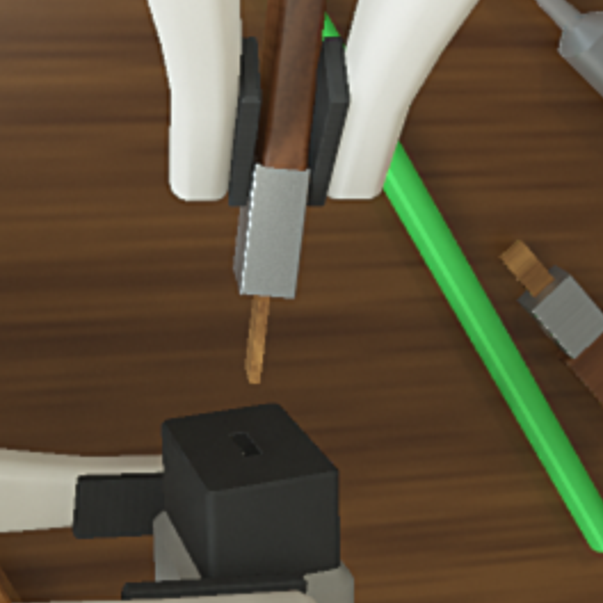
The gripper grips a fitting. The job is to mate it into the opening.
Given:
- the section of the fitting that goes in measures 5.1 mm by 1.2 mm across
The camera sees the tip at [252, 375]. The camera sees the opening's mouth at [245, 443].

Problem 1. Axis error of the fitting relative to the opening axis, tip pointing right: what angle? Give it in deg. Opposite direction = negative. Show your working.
Tip at [252, 375]
30 mm back along its center line: [282, 113]
If it were straight, that would be at [246, 113]
The difference has a component of 37.1 px right
At about 9.29 px/mm, that's 37.1 / 9.29 = 4.0 mm
Its back end leans asin(4.0 / 30) = 8° that way, so its tip points left
Answer: -8

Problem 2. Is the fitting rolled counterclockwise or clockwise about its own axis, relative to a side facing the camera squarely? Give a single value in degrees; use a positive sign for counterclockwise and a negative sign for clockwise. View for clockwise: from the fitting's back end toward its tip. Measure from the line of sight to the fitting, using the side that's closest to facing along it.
8

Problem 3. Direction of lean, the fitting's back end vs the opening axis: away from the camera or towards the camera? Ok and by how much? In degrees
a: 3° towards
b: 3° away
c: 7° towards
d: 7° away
b

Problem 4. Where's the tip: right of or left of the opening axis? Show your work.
Tip at [252, 375], opening at [245, 443]
Gap along the axis ≈ 10.2 mm
Pushed straight in, it lands at [254, 458]
Its miss has a component of 8.0 px right
Scale that way ≈ 8.63 px/mm
Offset = 8.0 / 8.63 = 0.9 mm
Answer: Right

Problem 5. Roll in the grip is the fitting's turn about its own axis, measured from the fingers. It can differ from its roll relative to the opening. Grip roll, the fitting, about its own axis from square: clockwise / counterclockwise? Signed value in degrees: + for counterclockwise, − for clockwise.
0

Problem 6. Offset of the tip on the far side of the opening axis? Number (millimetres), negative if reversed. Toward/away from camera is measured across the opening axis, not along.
-3.8

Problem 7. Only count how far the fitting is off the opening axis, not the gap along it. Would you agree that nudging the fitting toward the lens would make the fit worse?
Yes
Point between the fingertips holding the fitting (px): [274, 177]
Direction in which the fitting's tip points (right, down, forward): [-0.10, 0.98, 0.16]
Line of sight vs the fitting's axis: 70°
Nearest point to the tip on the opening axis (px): [243, 362]
